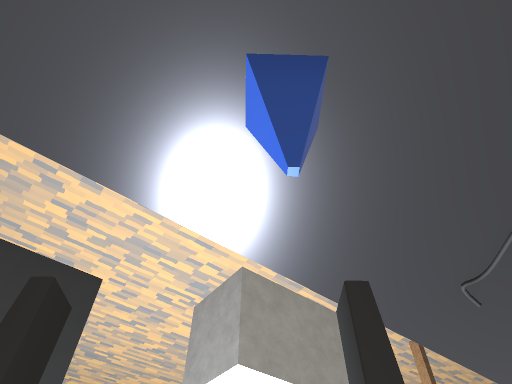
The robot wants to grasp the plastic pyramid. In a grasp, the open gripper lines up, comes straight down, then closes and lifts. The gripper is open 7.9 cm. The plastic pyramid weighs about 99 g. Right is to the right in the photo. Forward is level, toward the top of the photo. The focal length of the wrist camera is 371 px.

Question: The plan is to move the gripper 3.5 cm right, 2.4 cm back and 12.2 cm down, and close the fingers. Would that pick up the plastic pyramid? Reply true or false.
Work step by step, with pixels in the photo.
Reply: Open fingertips: (222, 138) and (358, 140)
Their height above the table: 6.7 cm
Way in: clear.
The fingers overlap it by 2.7 cm from their tips.
Width at the pads: 2.0 cm
Once gripped, the pads press on it about 15° from head-on.
Weight: about 99 g
Center of mass: (286, 110), 0.3 cm horizontally from the middle of where it's gripped
The pads can hold that.
Answer: true
